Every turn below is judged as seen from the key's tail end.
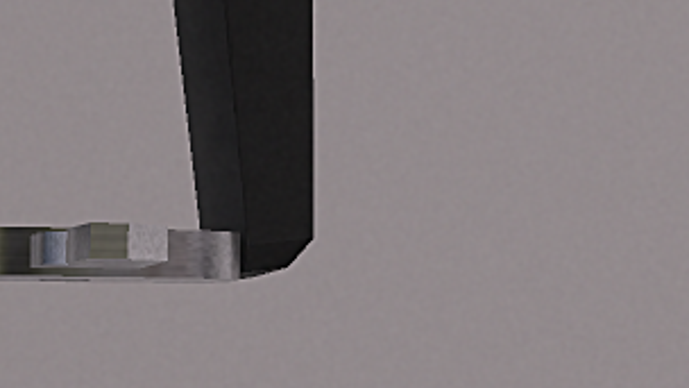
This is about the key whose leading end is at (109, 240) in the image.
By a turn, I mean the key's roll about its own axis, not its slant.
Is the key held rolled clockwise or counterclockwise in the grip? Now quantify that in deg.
7 degrees counterclockwise
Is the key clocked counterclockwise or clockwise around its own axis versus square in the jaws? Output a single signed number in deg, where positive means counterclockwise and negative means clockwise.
7
